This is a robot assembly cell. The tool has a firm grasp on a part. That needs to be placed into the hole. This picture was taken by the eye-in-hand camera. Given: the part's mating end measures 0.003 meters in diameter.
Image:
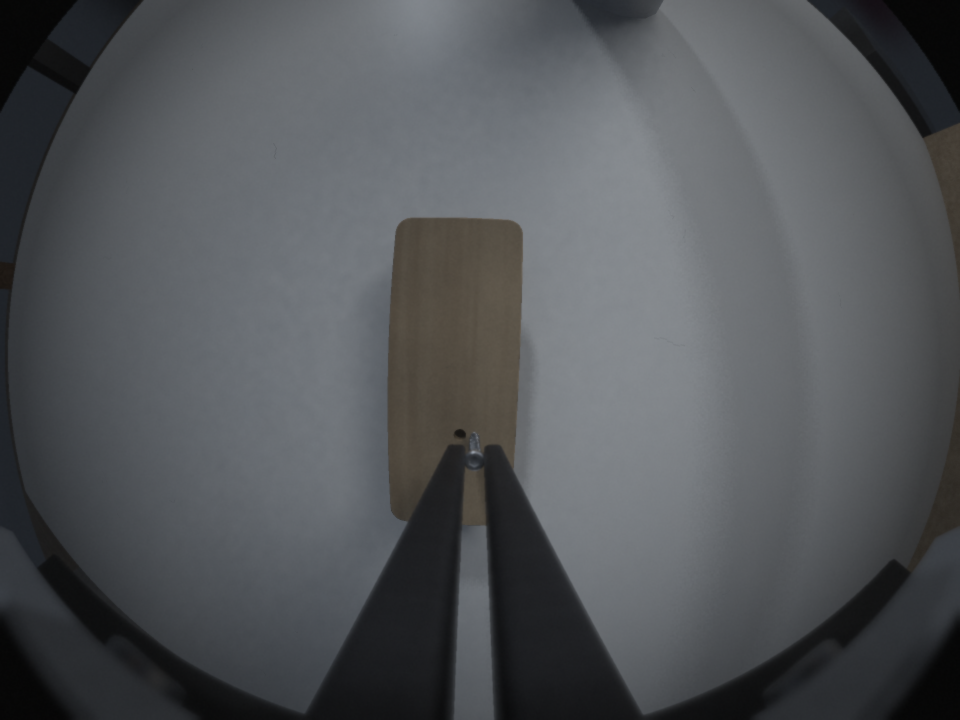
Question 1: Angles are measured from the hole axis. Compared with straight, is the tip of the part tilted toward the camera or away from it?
The tip is tilted 4° away from the camera.

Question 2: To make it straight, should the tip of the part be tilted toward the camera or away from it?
The tip should be tilted 4° toward the camera.

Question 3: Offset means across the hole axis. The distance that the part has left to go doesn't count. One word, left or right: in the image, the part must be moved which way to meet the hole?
left

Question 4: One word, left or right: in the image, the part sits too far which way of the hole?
right
